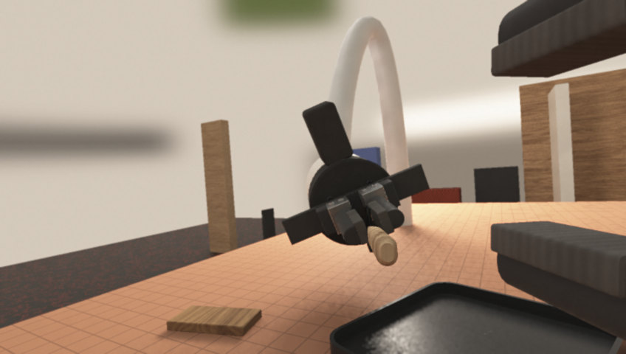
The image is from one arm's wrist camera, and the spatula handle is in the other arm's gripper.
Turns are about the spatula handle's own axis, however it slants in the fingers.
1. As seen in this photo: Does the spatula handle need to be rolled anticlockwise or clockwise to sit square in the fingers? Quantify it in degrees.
Anticlockwise, 19°
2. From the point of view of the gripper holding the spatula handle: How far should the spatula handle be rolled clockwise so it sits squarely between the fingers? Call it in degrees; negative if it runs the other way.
+19
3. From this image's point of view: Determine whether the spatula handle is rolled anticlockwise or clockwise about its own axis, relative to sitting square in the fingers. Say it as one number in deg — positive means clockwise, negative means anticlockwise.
+19
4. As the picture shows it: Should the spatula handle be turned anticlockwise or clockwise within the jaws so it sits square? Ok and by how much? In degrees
Anticlockwise, 19°
